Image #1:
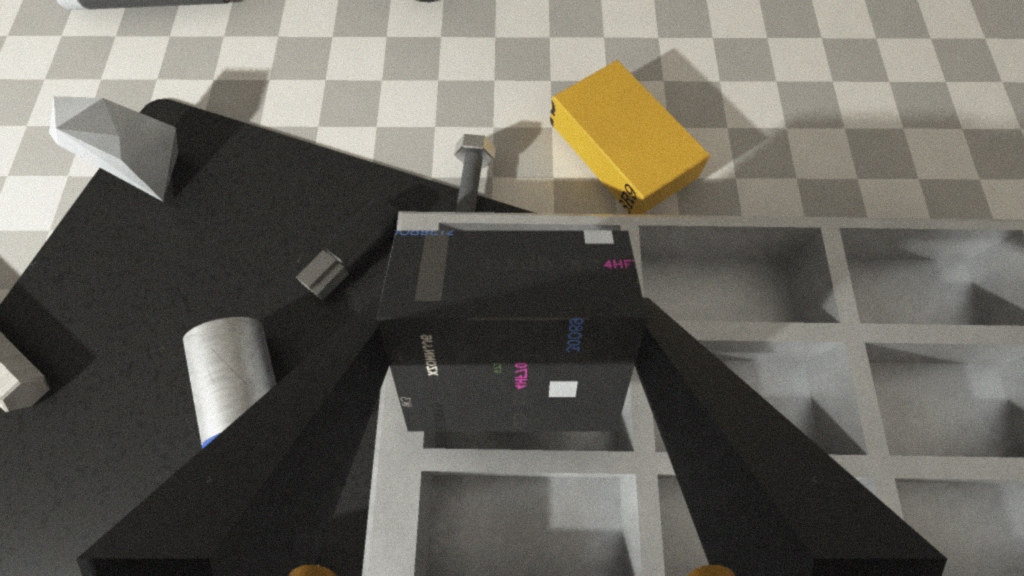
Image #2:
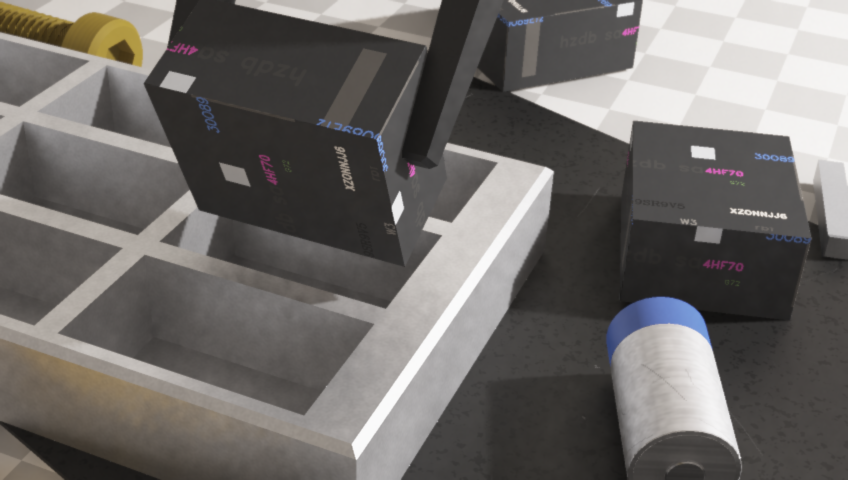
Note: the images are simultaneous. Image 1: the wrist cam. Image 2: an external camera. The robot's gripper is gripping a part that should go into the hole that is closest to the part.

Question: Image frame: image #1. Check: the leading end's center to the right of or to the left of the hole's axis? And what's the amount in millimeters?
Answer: 5 mm left
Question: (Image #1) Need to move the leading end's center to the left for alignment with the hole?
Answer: No
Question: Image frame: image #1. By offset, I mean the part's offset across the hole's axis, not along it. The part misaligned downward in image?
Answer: Yes
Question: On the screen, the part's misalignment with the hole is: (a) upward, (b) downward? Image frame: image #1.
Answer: (b) downward
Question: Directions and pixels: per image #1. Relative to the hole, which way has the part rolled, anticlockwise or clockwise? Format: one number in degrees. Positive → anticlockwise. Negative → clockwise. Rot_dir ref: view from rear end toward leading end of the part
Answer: +0.8
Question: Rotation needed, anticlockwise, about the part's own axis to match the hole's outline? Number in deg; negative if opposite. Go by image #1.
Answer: -0.8
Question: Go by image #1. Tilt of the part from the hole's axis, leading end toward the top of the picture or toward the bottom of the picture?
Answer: Down
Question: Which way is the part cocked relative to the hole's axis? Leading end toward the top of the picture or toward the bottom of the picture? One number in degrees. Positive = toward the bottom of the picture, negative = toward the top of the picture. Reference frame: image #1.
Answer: +22.2
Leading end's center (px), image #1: (512, 388)
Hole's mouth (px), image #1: (528, 391)
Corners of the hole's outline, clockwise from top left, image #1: (430, 336), (627, 339), (634, 451), (422, 448)
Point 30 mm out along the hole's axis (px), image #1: (531, 371)
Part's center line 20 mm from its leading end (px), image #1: (512, 346)
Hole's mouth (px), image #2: (302, 238)
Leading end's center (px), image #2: (322, 194)
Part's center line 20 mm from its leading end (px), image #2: (307, 145)
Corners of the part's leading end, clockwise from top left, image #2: (247, 129), (447, 178), (404, 267), (198, 210)
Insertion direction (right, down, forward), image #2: [-0.04, 0.82, 0.56]
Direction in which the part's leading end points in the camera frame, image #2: [0.11, 0.57, 0.81]
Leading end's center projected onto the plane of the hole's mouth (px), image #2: (322, 240)
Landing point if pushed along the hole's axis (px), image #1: (512, 396)
